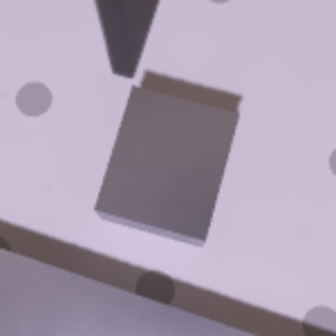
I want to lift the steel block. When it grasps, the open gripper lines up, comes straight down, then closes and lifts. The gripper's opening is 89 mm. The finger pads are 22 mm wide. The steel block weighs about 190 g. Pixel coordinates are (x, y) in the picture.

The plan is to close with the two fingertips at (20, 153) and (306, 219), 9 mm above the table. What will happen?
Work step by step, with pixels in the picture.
Way in: clear.
The fingers overlap it by 11 mm from their tips.
Width at the pads: 33 mm
Once gripped, the pads press on it head-on.
Weight: about 190 g
Center of mass: (168, 168), 5 mm horizontally from the middle of where it's gripped
The pads can hold that.
Answer: It's held firmly, and lifts cleanly.
